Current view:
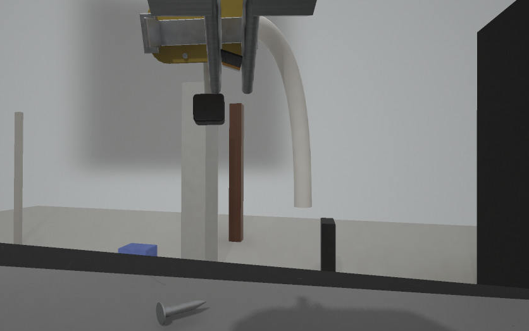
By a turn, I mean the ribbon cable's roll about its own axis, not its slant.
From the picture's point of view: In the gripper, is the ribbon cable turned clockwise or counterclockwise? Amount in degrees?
clockwise, 18°
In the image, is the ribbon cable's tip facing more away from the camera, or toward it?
away
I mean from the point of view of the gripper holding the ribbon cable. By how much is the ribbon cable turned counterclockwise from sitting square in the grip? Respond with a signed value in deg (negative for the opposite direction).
-18
